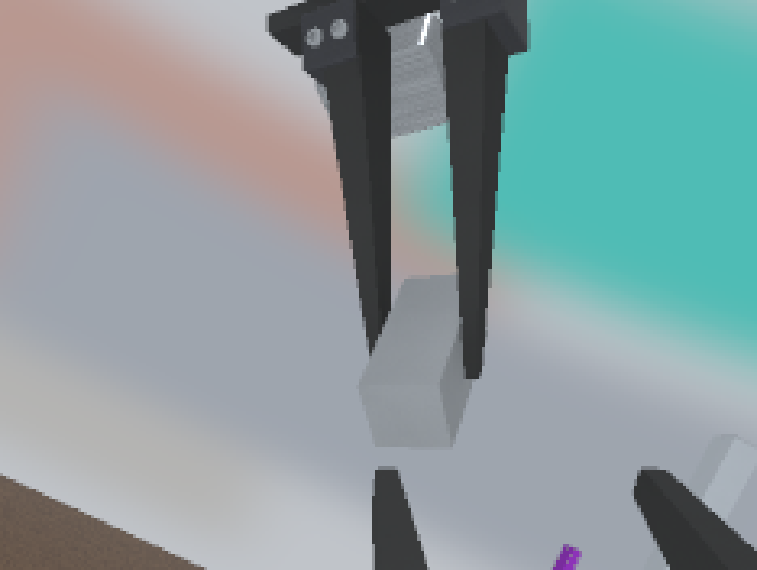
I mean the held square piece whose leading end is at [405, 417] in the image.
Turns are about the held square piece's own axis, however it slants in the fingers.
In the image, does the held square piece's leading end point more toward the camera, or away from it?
toward
